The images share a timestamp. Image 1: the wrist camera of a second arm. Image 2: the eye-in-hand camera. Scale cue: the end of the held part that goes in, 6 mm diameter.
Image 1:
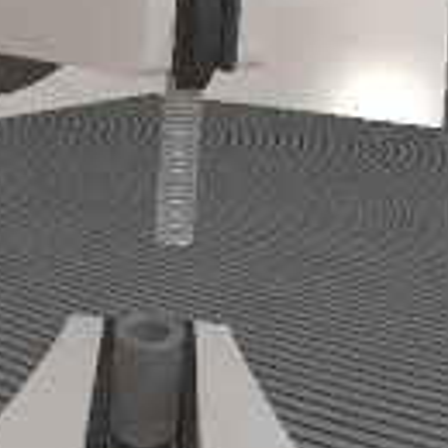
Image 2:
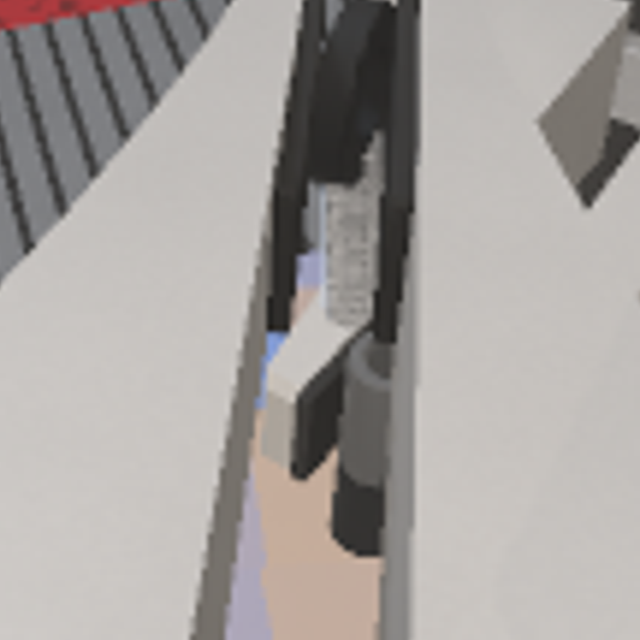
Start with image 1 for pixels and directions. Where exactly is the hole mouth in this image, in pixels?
(149, 327)
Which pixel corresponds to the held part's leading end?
(173, 238)
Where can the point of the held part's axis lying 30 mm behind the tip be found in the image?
(186, 44)
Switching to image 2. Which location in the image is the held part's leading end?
(349, 309)
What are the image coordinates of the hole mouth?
(394, 357)
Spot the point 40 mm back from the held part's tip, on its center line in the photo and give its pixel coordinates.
(357, 32)
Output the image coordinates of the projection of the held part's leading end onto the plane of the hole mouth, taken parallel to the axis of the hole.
(341, 379)
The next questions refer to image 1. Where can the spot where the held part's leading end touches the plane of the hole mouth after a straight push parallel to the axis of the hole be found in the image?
(169, 307)
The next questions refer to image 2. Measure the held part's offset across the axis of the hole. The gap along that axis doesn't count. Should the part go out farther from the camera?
Yes
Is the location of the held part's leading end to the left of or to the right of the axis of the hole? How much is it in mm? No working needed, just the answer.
left, 6 mm
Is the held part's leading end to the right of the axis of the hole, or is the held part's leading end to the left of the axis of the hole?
left
